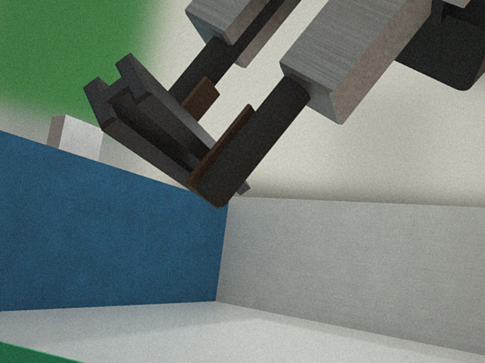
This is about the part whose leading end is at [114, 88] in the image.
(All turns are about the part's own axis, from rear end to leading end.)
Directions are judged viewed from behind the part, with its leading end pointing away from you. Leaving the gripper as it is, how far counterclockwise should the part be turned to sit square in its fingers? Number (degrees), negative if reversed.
-19

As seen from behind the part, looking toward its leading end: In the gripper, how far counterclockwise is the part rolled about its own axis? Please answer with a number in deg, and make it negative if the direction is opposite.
19
